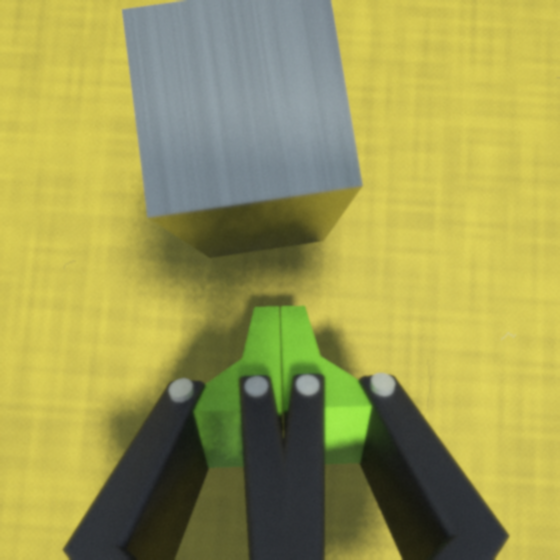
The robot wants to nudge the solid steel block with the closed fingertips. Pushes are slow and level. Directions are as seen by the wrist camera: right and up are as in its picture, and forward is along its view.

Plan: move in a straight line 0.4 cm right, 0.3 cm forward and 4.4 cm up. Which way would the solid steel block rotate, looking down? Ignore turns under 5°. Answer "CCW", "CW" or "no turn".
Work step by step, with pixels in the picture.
The push goes from [280, 334] to [292, 187].
In the picture, it goes mostly up.
The center of mass is at [252, 158]. Projected to the push's height, it's at [255, 177].
The push's line passes right of the center of mass.
Pushing up, right of the center of mass, turns it counterclockwise.
Answer: CCW
